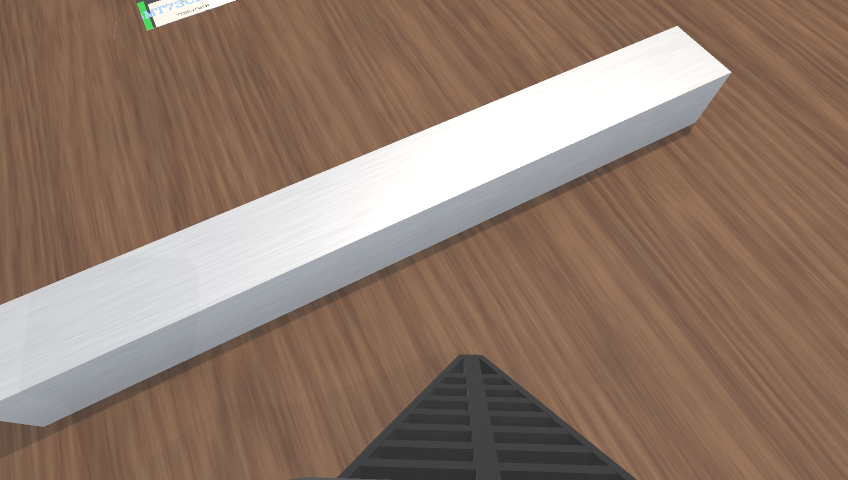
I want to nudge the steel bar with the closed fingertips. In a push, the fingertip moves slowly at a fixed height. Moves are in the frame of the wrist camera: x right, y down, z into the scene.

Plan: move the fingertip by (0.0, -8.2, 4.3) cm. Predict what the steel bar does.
It slides, and turns counterclockwise by about 15° (seen from above).

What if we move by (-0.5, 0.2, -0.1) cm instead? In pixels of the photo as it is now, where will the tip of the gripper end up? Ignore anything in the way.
(454, 377)

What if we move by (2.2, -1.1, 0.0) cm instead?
(536, 335)
